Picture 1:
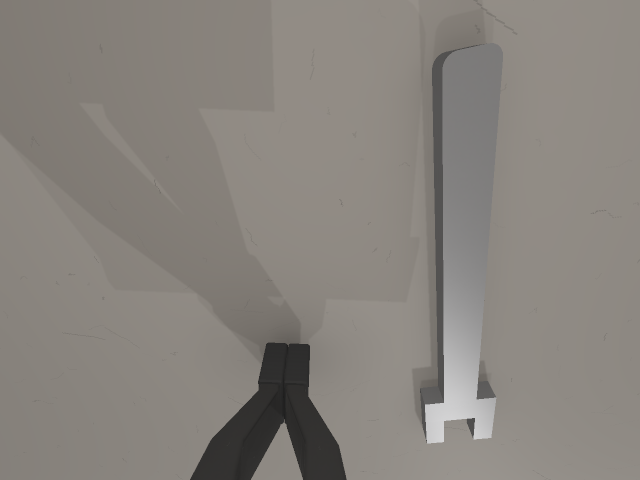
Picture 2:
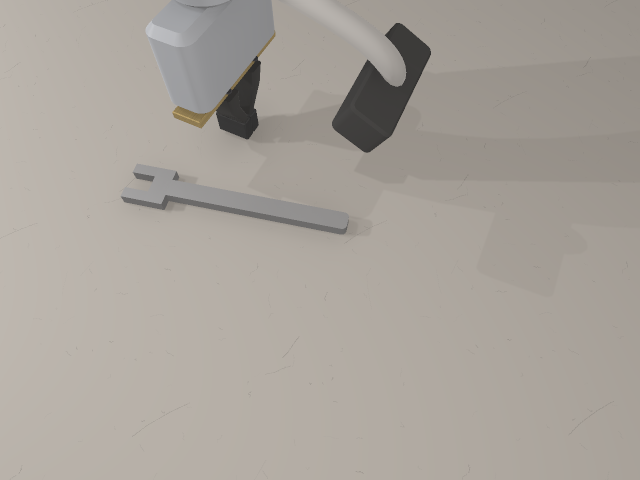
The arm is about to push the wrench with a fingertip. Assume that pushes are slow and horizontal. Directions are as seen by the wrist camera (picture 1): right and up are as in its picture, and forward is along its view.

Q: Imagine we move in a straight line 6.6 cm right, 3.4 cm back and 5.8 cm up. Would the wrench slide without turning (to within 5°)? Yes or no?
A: No

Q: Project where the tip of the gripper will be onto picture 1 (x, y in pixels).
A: [497, 218]

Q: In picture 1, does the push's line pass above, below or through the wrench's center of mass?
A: Above it
